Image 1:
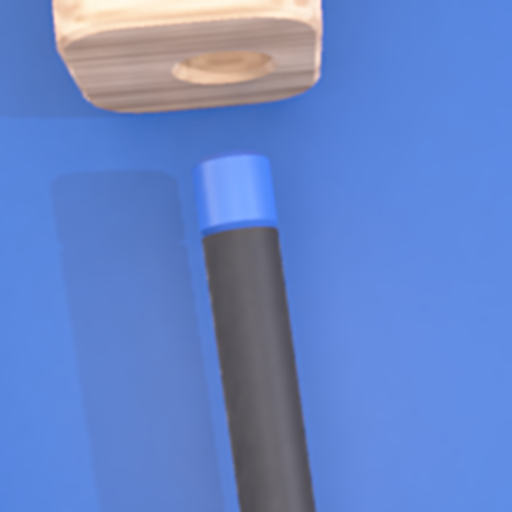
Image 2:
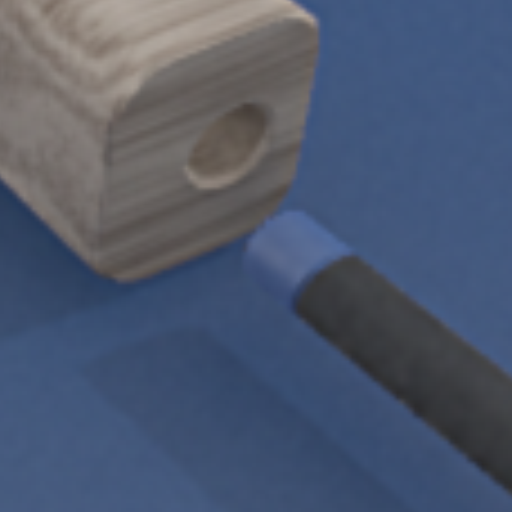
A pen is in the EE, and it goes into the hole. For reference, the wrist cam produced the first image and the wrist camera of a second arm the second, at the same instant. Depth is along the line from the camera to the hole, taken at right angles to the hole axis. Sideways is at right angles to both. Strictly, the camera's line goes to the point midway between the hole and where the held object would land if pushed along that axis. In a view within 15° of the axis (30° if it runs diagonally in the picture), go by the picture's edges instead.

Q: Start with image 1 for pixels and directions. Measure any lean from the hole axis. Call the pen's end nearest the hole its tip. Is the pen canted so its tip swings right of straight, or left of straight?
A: Left
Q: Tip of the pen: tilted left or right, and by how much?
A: Left by 3°
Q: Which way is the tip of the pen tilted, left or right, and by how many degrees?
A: Left, 3 degrees
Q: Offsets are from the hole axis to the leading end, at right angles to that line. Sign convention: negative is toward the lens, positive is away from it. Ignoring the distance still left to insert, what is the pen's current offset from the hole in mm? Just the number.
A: 8.9
